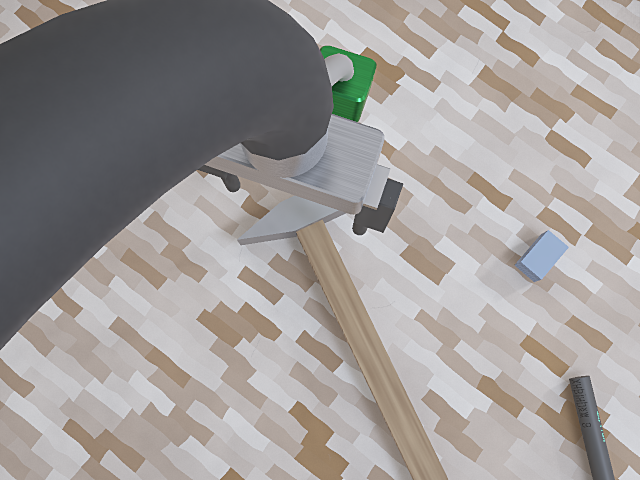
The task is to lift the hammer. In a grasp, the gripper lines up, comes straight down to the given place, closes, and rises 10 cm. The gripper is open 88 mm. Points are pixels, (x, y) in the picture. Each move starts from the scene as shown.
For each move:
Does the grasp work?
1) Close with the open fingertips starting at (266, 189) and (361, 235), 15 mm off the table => Yes
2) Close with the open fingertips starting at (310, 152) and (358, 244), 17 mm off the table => Yes
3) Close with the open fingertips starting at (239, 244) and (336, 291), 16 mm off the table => No
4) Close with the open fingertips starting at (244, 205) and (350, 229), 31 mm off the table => No
